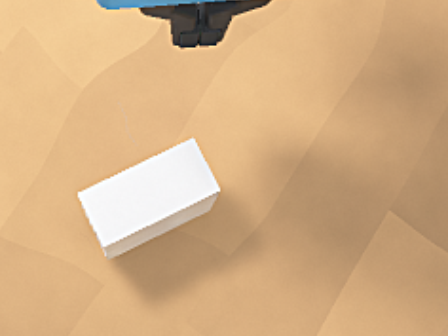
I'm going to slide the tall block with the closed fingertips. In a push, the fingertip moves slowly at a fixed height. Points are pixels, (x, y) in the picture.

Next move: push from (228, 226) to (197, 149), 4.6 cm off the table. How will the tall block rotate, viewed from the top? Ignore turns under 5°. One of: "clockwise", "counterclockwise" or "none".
counterclockwise
